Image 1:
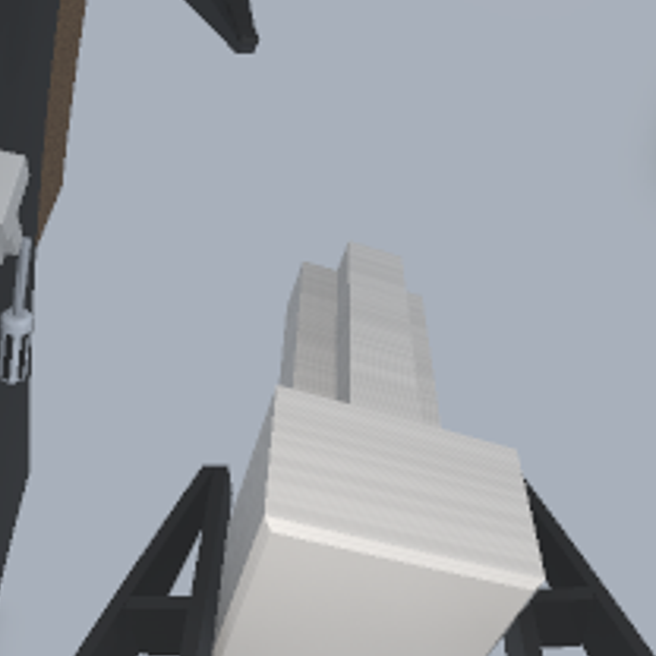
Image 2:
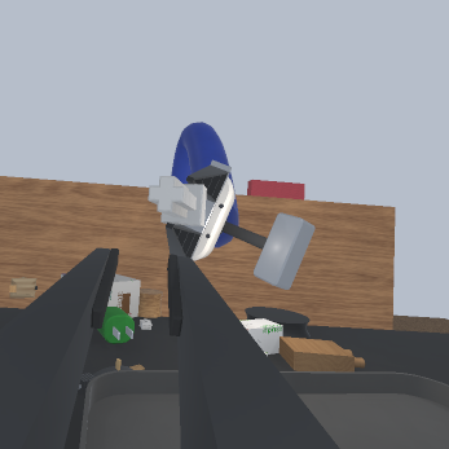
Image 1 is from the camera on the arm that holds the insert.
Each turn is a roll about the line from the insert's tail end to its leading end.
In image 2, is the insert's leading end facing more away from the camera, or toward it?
Toward
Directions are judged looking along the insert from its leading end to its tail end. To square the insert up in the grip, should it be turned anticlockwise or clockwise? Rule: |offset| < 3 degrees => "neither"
Clockwise
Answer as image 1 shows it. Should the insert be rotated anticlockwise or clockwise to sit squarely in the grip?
Anticlockwise
